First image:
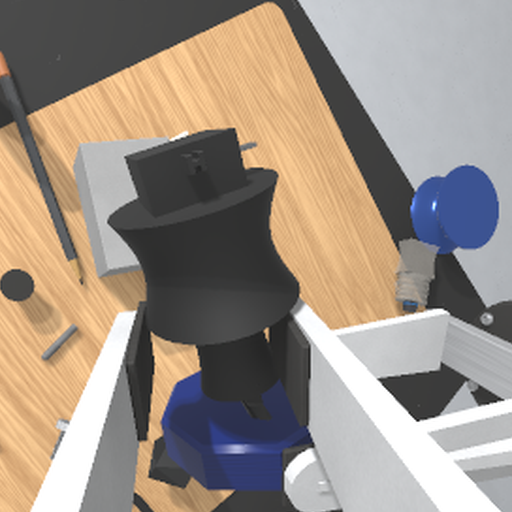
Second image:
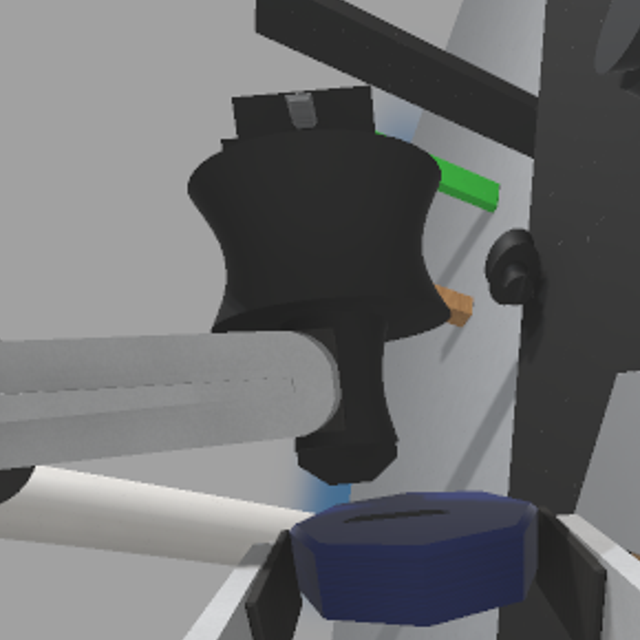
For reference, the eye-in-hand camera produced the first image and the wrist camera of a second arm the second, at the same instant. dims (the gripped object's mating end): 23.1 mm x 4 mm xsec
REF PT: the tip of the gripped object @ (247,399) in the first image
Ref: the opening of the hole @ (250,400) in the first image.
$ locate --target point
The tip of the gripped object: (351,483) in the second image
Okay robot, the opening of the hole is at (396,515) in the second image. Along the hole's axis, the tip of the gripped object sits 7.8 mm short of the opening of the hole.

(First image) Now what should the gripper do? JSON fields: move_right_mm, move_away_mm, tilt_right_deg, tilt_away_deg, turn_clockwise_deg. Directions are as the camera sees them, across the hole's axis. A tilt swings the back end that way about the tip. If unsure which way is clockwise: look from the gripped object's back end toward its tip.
{"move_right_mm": 1.0, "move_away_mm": 10.6, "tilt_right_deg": 7, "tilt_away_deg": 2, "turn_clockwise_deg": 0}
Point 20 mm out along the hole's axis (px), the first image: (244,347)
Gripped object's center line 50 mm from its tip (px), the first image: (202,242)
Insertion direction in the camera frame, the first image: [0.15, 0.89, 0.43]
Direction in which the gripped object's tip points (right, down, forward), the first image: [0.27, 0.85, 0.45]
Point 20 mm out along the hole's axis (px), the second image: (388,427)
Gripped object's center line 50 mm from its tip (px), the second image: (324,252)
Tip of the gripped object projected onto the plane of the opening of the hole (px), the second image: (355,515)
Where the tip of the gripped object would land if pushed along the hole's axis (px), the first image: (249,420)
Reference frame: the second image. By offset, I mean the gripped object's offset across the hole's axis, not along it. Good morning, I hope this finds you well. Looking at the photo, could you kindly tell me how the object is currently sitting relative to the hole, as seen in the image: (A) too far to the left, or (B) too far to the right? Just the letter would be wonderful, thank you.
A
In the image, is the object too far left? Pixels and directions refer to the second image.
Yes
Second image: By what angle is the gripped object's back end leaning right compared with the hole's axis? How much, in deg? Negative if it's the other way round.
0
